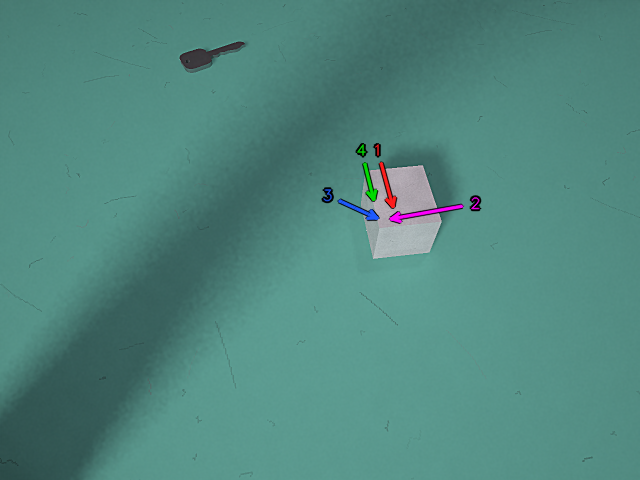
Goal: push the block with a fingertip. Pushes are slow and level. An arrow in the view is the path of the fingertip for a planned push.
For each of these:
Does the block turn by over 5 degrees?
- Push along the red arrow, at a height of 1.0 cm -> No.
